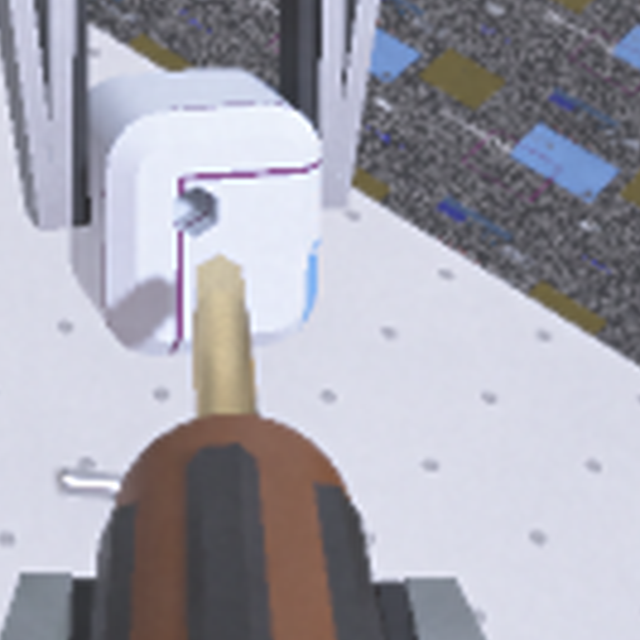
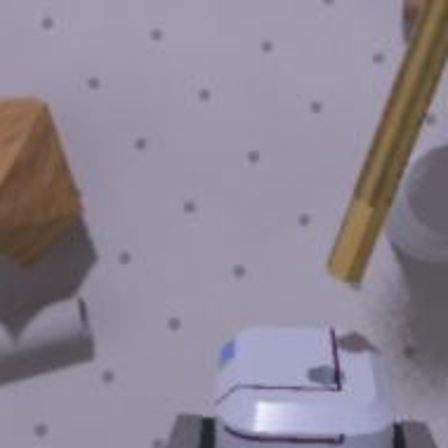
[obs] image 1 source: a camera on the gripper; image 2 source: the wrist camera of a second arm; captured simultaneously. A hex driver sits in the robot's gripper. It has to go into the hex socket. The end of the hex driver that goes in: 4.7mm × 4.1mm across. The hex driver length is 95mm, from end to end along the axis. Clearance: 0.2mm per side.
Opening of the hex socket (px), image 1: [195, 211]
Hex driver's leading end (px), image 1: [219, 278]
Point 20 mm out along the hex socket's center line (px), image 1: [264, 286]
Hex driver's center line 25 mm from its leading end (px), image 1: [224, 386]
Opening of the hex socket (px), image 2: [326, 375]
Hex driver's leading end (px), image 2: [342, 275]
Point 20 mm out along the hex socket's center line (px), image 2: [334, 217]
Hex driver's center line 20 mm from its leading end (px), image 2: [401, 121]
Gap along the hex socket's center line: 12.0 mm
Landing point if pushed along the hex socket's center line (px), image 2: [337, 367]
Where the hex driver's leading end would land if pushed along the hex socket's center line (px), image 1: [179, 233]
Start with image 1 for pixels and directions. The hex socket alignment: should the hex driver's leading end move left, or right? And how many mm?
1.5 mm right
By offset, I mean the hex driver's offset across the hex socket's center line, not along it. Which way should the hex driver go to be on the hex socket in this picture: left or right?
right
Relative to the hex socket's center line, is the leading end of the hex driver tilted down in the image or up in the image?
Down
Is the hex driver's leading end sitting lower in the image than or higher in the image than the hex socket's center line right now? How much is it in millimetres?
2.0 mm lower
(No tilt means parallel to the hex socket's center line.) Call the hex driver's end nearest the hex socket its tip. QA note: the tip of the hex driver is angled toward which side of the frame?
Right
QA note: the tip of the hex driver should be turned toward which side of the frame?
Left
